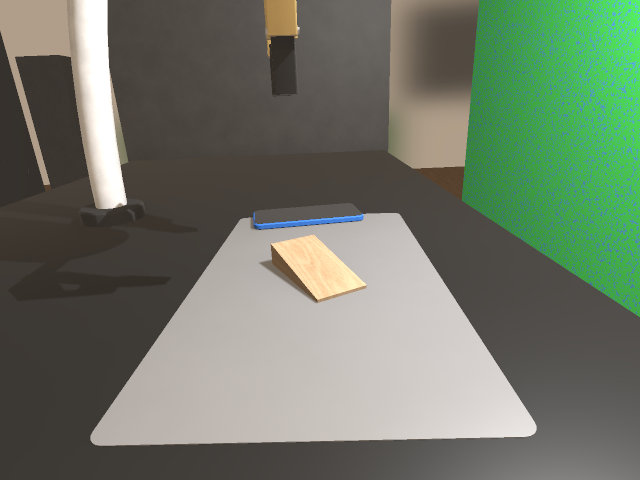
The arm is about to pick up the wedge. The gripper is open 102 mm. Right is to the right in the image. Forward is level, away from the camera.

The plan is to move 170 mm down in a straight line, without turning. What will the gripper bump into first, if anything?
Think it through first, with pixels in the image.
Path of the gripper's tip: (283, 95) to (294, 265)
Height above the table: 165 mm to -5 mm
After 154 mm, a finger hits the wedge at (293, 271).
Answer: The wedge
